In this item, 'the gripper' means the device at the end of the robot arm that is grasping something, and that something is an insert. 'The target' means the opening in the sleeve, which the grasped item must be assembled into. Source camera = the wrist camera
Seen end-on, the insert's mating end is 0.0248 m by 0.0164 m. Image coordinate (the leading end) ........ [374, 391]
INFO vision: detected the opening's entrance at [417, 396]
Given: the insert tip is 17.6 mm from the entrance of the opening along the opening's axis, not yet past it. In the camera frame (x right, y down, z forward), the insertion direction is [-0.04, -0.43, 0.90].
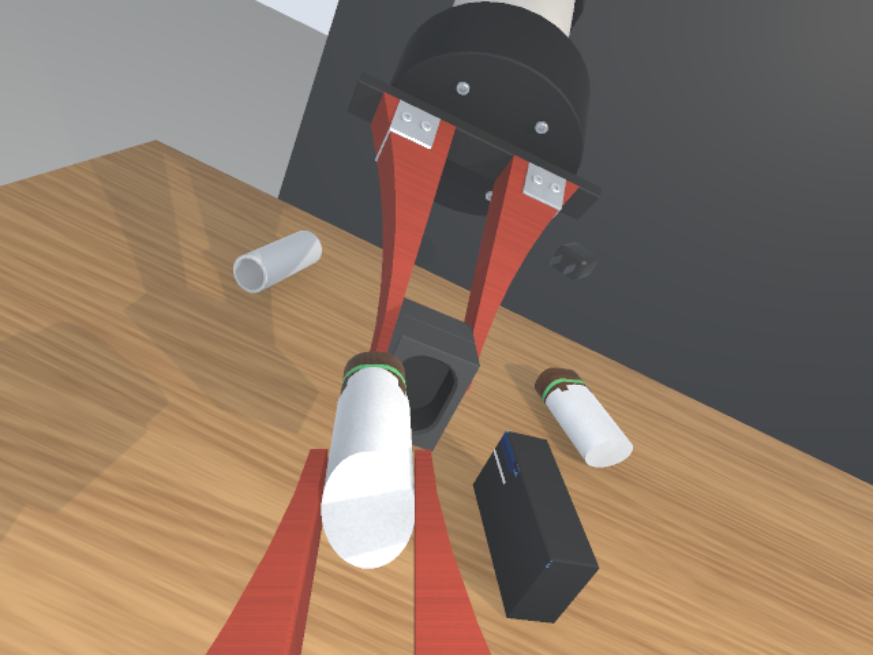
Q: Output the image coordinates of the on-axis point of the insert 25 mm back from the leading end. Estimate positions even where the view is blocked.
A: [372, 440]
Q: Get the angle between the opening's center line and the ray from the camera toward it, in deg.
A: 31
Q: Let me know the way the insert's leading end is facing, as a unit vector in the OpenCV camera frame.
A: [-0.07, -0.37, 0.93]
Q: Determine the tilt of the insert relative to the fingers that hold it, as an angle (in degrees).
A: 6
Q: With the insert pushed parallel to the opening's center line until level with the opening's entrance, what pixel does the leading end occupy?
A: [377, 361]
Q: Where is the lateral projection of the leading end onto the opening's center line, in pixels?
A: [418, 429]
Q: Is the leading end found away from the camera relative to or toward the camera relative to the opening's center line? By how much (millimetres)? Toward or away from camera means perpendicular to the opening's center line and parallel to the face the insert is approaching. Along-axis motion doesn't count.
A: 12.1 mm toward
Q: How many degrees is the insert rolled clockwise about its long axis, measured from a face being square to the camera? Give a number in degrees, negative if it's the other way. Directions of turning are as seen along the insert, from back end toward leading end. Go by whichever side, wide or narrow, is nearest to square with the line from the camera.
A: -3
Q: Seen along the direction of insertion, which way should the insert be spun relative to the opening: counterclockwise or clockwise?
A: It should be spun clockwise.
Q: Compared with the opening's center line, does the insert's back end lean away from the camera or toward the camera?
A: Toward
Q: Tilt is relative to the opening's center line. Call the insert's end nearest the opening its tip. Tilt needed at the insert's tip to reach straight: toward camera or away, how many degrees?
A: Toward, 4°
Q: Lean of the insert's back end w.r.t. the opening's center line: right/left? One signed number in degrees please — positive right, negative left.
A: 1
